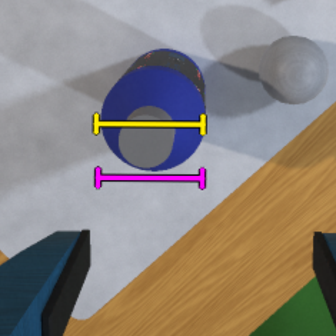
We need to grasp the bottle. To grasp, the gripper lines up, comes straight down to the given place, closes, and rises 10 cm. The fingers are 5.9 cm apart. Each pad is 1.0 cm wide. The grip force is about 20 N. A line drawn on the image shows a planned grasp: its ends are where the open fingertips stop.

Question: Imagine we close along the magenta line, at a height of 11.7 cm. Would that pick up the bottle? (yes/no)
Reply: no
